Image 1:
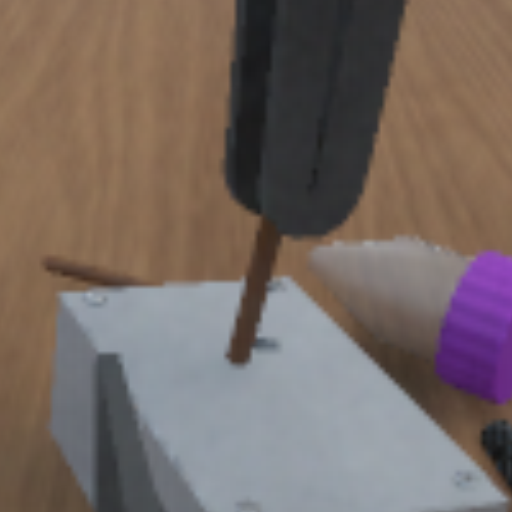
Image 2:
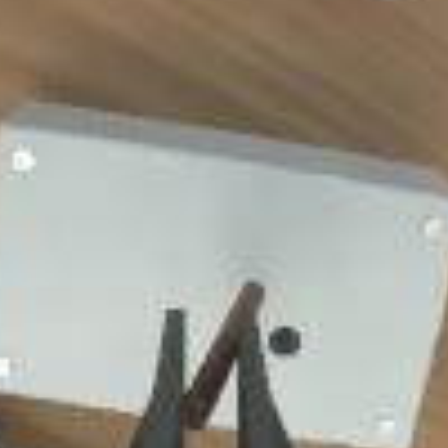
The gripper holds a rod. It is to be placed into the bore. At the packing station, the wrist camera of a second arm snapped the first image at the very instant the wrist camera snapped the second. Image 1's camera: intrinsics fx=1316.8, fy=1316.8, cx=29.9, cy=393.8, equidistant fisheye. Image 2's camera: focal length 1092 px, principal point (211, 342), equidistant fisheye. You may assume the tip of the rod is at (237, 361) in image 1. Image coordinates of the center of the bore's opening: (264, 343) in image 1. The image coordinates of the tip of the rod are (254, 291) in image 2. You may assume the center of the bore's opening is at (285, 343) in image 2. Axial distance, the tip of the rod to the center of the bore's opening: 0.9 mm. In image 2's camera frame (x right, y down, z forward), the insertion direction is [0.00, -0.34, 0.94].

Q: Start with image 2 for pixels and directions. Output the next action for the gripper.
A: Swing the rod's tail end 10° right and 3° away from the camera, pivoting on its leading end. Shift the rod 4 mm right and 11 mm away from the camera. Then guide it straight in.
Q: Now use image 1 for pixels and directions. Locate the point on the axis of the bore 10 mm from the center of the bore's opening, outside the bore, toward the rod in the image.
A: (271, 293)
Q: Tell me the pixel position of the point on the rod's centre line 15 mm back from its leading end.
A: (255, 291)
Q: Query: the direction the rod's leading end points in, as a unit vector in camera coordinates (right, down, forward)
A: [-0.11, 0.77, 0.63]
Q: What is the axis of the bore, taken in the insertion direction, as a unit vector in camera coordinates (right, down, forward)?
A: [-0.05, 0.87, 0.49]
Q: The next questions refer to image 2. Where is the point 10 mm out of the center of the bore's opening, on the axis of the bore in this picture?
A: (288, 363)
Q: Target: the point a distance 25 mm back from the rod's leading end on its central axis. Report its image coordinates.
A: (231, 337)
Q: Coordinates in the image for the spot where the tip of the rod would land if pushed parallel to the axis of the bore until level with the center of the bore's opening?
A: (254, 290)
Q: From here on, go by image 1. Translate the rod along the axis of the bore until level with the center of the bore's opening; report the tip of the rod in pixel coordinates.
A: (236, 366)
